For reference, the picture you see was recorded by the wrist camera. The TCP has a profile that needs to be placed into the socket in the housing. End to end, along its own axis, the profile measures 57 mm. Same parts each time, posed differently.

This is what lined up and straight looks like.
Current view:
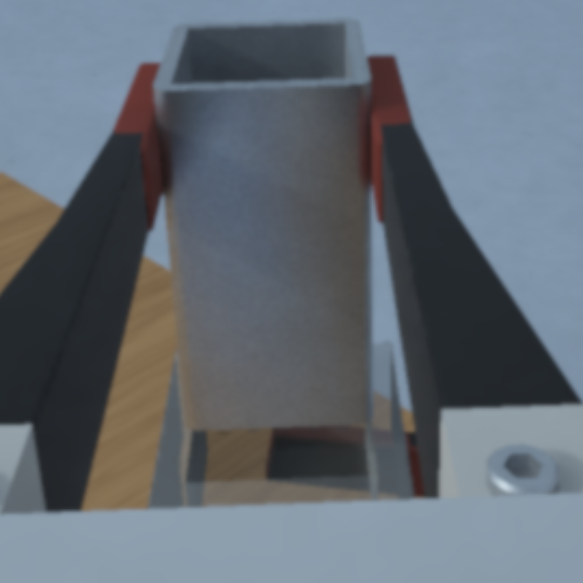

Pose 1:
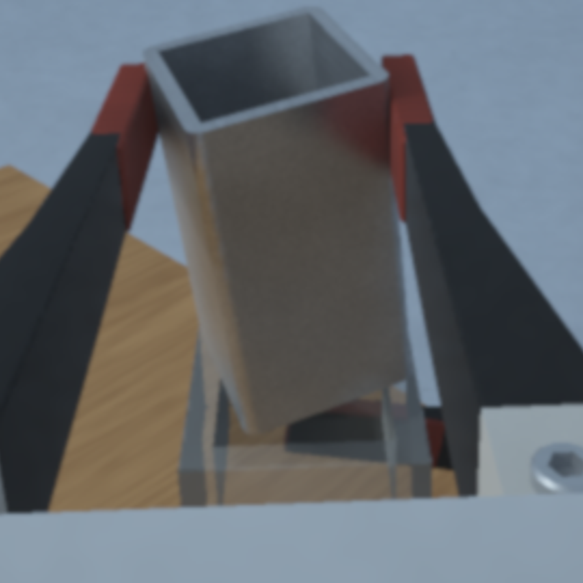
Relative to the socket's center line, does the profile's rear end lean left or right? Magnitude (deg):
Left, 5°
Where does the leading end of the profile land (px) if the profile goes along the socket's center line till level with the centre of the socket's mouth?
[303, 394]

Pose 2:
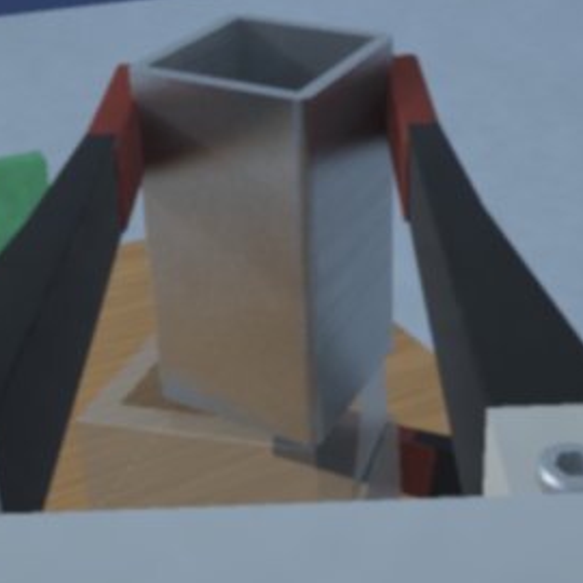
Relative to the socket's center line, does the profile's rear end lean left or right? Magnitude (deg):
Right, 2°
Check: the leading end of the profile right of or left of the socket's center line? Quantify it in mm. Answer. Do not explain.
Right, 7.1 mm
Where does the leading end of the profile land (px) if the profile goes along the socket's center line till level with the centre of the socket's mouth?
[281, 380]

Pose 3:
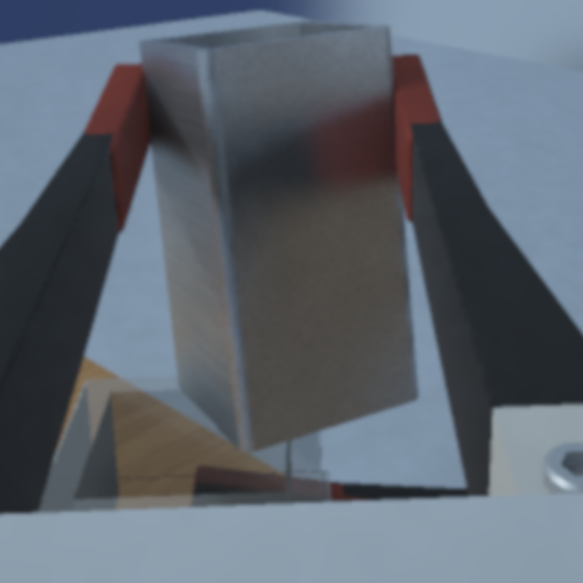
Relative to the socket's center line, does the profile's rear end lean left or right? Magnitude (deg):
Left, 3°
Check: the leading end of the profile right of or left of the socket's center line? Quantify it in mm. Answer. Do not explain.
Right, 16.9 mm
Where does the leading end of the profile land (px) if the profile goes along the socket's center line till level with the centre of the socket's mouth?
[295, 428]

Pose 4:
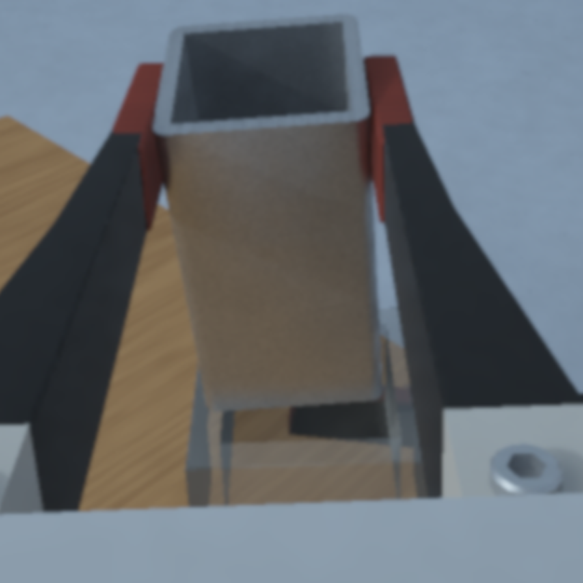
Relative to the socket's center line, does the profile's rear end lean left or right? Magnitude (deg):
Left, 3°
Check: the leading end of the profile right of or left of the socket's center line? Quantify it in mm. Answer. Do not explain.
Left, 2.5 mm
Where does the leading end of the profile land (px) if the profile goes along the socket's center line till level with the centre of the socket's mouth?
[295, 379]

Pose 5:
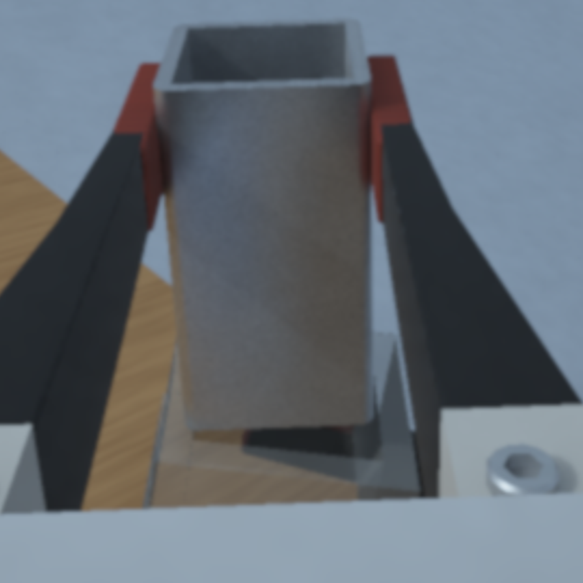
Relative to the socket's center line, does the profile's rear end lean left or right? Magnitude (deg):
Left, 11°
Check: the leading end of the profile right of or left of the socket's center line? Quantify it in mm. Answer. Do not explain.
Left, 2.2 mm
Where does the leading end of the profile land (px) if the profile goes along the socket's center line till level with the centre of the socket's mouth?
[275, 392]

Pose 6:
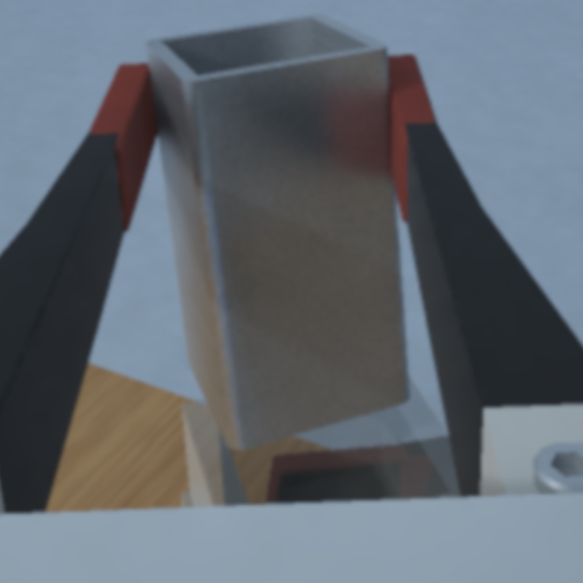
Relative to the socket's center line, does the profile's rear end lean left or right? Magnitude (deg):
Left, 3°
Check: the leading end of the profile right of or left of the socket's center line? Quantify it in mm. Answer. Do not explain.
Left, 5.1 mm
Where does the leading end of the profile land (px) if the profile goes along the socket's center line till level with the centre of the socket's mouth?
[297, 439]

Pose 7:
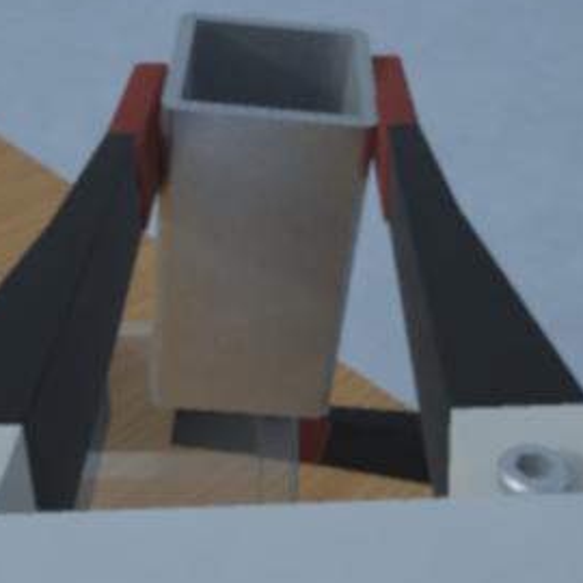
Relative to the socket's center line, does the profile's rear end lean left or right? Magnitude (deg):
Right, 5°
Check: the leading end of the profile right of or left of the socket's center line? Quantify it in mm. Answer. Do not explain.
Right, 11.9 mm
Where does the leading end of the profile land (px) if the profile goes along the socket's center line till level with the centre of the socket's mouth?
[243, 391]
